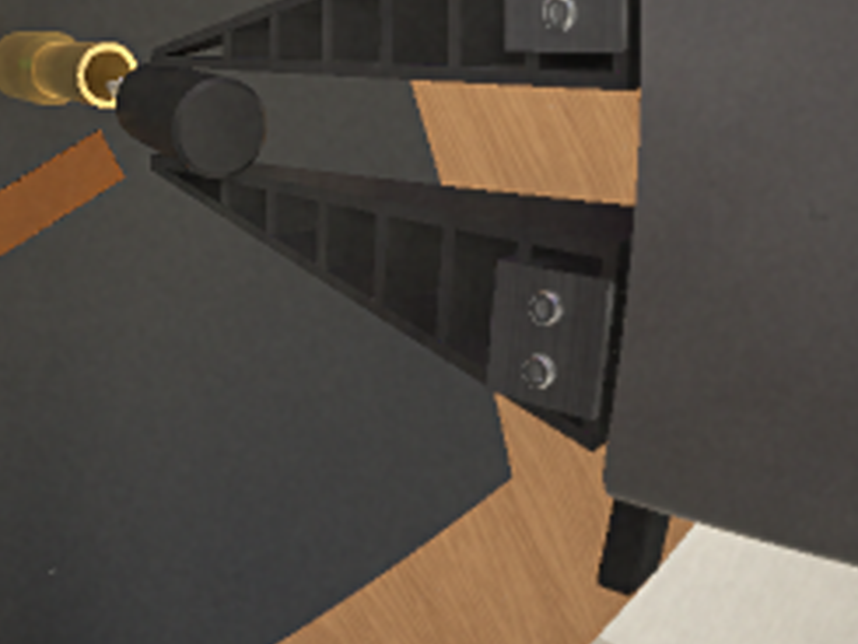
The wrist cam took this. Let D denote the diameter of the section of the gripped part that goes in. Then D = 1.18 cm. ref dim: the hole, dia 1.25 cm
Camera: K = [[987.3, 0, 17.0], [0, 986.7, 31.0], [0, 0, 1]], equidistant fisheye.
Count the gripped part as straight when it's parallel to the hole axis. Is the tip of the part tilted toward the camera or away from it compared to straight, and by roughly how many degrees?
Away from the camera, 7.4°

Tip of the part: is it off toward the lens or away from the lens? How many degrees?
Away from the lens, 7.4°

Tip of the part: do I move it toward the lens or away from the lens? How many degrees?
Toward the lens, 7.4°

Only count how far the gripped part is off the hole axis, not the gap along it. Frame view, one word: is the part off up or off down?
down

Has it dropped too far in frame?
Yes

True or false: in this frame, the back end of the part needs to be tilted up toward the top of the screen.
True

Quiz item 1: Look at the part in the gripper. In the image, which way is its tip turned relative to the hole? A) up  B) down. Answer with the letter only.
A

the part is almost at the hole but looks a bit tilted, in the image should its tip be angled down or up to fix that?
its tip should be angled down.
